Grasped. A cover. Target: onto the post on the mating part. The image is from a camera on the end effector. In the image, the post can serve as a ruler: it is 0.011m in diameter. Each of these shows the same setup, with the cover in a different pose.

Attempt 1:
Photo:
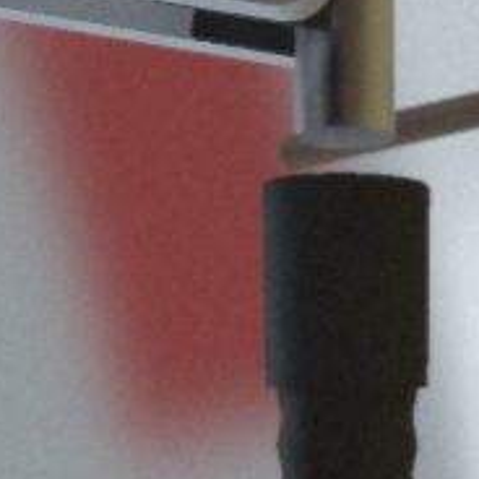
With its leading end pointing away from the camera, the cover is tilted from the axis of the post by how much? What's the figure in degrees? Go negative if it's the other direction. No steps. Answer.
-2
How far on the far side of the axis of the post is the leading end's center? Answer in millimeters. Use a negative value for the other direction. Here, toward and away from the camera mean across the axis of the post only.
8
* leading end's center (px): (346, 185)
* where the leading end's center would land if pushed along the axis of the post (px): (346, 153)

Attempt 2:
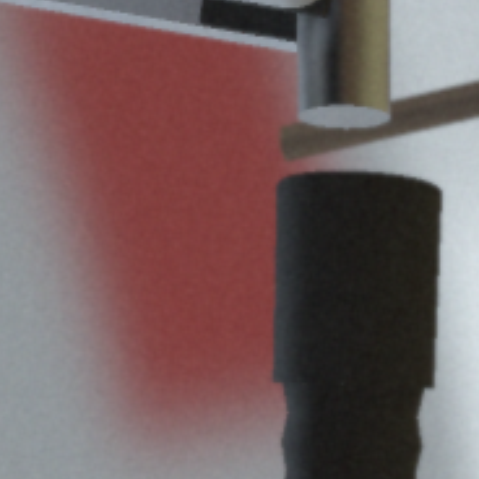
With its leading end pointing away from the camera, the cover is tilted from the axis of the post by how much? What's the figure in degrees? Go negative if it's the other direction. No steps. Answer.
1
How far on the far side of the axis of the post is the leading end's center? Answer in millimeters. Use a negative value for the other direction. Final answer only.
0
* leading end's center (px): (359, 187)
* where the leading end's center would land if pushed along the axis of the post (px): (359, 117)

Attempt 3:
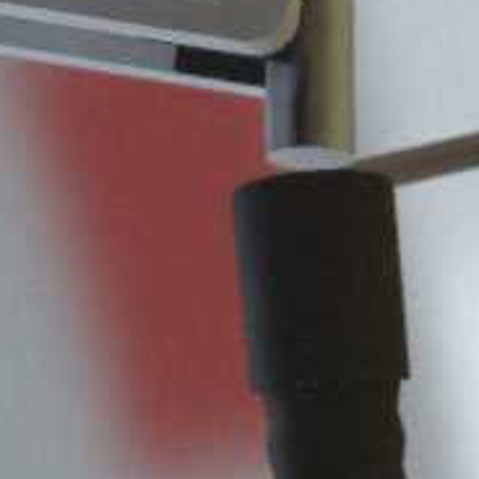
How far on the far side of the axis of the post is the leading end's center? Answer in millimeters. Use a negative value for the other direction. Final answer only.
-3
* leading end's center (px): (312, 189)
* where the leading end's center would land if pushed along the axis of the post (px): (311, 152)

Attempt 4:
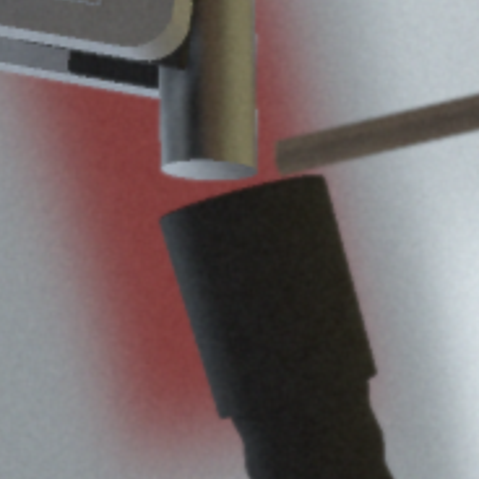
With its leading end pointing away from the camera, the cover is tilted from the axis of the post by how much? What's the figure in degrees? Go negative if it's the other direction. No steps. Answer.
-4
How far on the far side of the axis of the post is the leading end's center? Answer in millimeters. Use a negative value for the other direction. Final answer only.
0
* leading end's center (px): (241, 197)
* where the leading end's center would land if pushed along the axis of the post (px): (241, 171)

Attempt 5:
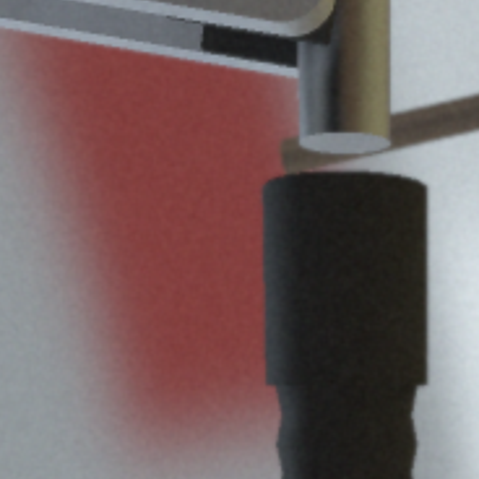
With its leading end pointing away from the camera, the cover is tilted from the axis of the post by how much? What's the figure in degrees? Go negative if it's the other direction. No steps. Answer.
0
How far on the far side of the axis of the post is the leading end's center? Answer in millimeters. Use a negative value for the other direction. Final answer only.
0
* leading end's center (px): (345, 186)
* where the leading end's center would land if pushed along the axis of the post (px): (345, 143)

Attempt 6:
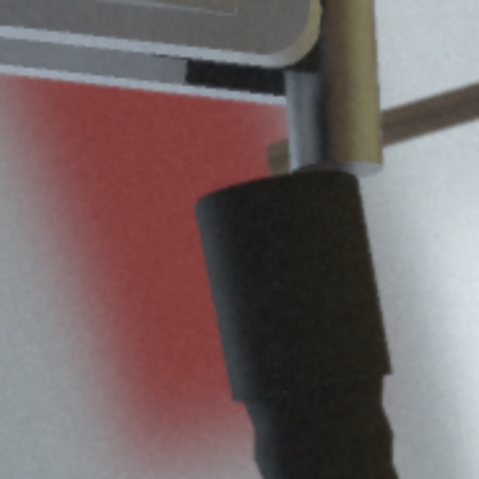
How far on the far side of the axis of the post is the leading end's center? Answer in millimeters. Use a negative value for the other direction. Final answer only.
3
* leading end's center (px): (276, 192)
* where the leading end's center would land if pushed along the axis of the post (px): (275, 179)

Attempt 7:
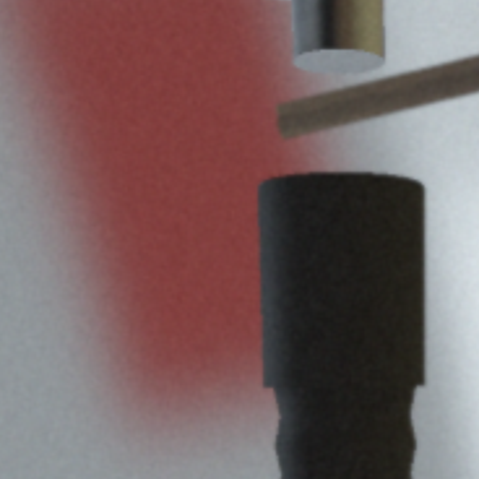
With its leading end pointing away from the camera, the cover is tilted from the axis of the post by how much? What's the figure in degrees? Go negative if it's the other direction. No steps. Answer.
0
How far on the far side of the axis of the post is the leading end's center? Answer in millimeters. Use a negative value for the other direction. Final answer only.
-2
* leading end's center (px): (341, 185)
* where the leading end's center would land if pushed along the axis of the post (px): (339, 56)

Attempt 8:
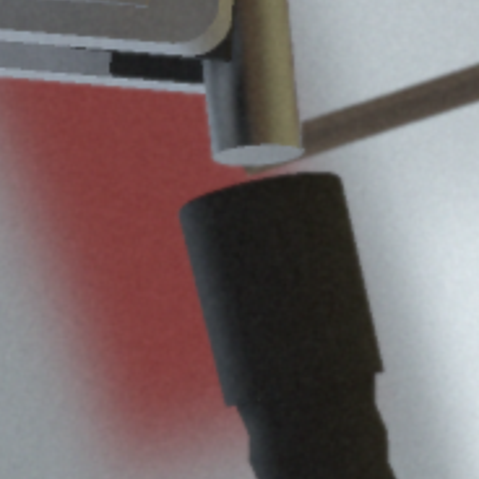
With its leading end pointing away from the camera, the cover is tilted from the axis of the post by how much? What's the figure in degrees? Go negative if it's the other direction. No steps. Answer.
0
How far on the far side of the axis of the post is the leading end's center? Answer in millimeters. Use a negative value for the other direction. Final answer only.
-3
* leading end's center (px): (259, 194)
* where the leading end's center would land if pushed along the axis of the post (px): (255, 150)
